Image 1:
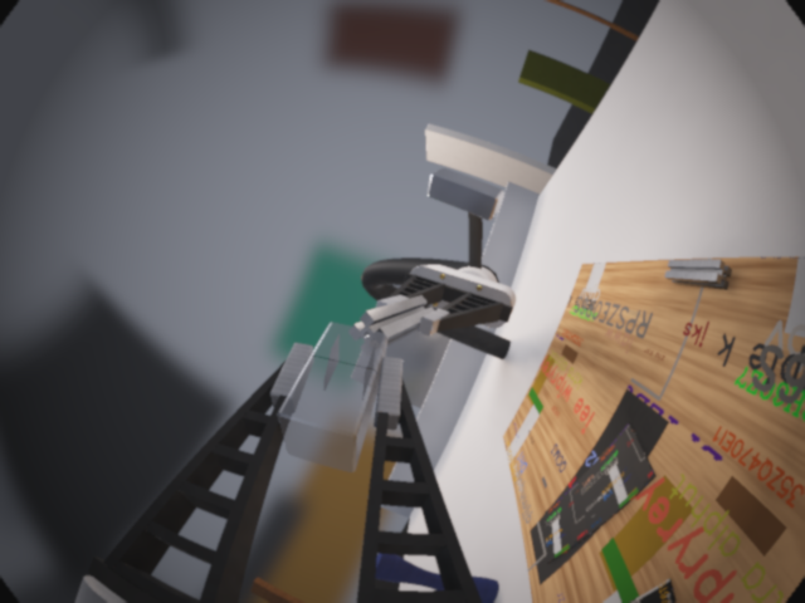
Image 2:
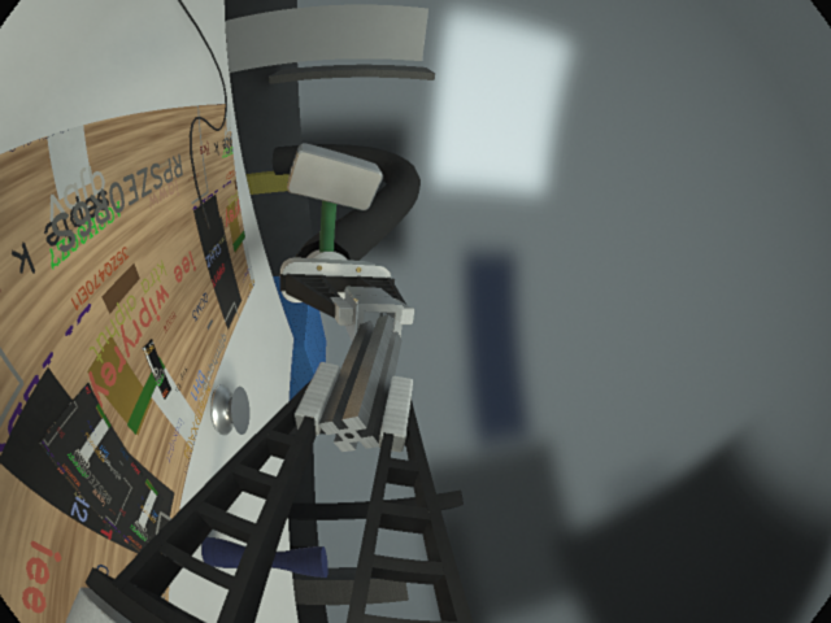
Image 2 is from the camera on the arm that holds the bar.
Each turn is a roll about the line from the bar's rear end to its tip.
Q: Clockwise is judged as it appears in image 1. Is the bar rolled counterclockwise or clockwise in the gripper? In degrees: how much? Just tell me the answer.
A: 31° clockwise
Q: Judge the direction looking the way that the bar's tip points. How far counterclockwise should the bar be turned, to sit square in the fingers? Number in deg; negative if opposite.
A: -31
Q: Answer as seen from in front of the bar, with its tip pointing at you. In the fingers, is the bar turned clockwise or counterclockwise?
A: Clockwise
